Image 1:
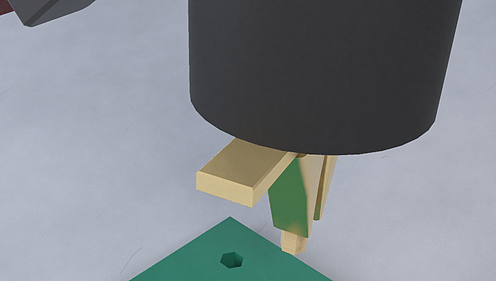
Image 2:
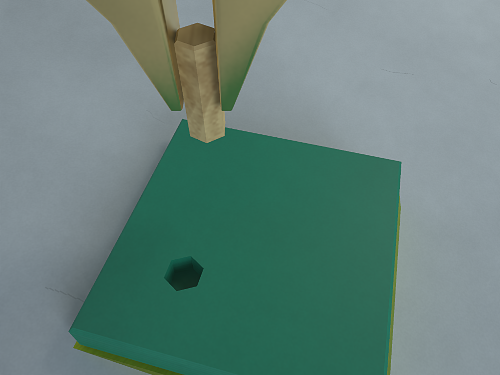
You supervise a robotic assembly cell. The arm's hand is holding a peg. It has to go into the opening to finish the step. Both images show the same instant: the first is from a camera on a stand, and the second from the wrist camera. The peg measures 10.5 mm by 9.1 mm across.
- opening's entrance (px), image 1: (231, 260)
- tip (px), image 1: (292, 247)
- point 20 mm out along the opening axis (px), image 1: (234, 224)
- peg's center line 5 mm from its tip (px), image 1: (294, 237)
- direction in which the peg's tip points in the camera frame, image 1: [-0.06, 0.87, 0.49]
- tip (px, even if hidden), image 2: (208, 130)
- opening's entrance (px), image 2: (183, 273)
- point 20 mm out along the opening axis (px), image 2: (174, 234)
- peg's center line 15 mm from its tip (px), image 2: (202, 86)
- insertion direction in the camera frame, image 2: [-0.01, 0.62, 0.78]
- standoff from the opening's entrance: 25.8 mm
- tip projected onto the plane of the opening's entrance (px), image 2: (213, 189)

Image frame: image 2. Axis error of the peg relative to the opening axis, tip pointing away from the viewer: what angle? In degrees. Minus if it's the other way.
0

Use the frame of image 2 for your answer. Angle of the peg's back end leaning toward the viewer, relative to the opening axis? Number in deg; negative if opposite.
0

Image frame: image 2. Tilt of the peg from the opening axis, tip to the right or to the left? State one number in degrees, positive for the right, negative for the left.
1

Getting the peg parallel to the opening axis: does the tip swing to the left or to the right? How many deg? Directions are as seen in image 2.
1° left

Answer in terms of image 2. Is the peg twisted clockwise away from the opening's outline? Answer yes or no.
No

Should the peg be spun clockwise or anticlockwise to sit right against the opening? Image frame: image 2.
clockwise

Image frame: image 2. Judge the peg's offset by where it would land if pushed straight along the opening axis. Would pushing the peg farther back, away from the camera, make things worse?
Yes

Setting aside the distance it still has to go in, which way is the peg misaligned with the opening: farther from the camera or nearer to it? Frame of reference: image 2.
Farther
